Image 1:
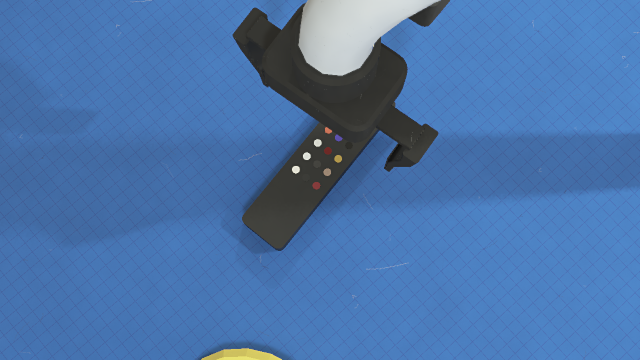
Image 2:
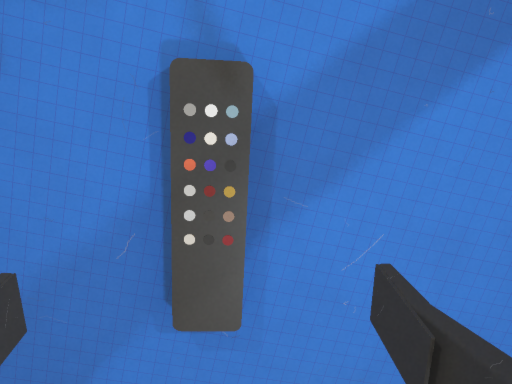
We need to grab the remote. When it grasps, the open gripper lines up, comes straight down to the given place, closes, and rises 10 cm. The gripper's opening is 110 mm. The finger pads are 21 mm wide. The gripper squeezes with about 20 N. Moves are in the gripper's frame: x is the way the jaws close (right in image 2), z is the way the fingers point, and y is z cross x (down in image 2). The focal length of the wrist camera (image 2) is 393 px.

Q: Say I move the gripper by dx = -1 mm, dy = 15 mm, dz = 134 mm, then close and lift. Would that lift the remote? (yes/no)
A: yes

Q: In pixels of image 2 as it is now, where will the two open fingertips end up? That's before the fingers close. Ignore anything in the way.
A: [129, 206] and [298, 204]

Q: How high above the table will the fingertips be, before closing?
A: 4 mm

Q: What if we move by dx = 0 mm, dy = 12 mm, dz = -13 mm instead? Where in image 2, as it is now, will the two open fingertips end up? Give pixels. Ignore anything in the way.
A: [6, 366] and [383, 351]

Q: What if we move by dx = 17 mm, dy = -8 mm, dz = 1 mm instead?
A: [77, 275] and [424, 266]
